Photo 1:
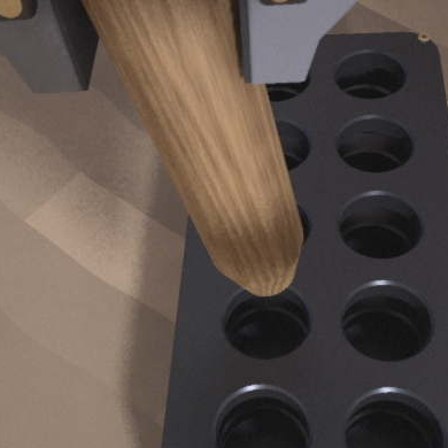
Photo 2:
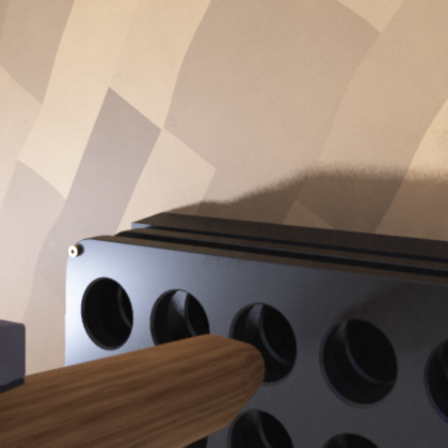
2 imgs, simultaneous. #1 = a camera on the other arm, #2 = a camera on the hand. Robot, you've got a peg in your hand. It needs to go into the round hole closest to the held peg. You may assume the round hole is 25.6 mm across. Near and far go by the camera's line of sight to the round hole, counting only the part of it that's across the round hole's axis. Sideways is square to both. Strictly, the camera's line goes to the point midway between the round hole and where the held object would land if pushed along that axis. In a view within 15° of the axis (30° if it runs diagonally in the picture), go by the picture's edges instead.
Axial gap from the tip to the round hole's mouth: 15.6 mm
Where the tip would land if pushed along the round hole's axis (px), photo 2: [275, 349]
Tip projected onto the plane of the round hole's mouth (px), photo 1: [269, 302]
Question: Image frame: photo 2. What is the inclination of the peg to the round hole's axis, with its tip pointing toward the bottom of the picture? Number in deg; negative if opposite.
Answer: 9
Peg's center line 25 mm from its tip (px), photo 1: [246, 215]
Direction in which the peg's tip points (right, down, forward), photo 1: [0.28, 0.46, 0.85]
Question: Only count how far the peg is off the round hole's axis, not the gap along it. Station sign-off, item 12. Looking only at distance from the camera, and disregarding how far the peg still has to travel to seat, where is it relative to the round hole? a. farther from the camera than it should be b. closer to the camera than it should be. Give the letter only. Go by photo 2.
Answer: b
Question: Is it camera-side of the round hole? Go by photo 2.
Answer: Yes.
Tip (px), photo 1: [268, 273]
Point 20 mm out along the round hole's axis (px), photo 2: [218, 370]
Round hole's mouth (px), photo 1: [266, 318]
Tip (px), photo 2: [243, 369]
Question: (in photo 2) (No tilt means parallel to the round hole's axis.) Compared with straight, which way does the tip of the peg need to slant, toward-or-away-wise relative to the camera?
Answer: Toward the camera
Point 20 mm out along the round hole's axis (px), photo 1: [264, 281]
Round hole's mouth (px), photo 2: [262, 344]
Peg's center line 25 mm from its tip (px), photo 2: [180, 391]
